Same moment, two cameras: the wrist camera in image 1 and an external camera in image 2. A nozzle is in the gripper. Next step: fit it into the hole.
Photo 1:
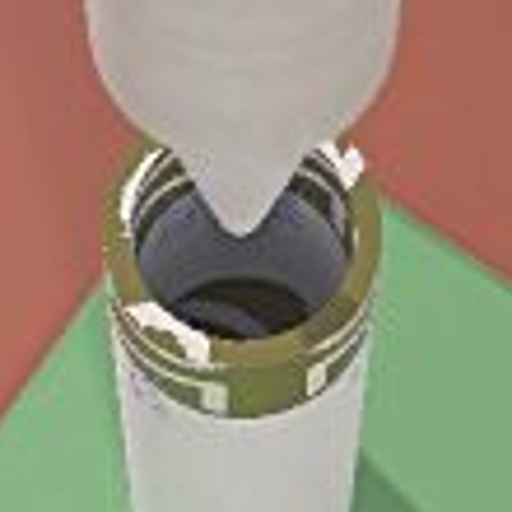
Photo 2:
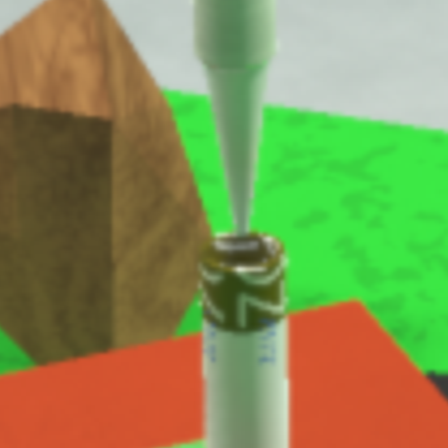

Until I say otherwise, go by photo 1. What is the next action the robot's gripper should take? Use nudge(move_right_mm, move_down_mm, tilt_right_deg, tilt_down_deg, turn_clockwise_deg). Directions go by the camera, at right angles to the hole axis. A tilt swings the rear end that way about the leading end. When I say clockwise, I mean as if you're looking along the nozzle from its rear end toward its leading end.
nudge(0.1, 0.0, 0, -1, 0)
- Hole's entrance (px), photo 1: (242, 228)
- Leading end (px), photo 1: (239, 212)
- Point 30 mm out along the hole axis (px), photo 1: (243, 50)
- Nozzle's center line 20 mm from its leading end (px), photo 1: (241, 100)
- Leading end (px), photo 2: (242, 232)
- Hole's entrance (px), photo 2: (242, 250)
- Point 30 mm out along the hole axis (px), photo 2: (238, 85)
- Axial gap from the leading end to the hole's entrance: 3.2 mm
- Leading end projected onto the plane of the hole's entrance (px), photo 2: (242, 250)
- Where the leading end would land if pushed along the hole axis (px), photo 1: (239, 229)

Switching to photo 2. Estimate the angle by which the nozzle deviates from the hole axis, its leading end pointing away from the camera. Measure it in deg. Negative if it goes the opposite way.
0
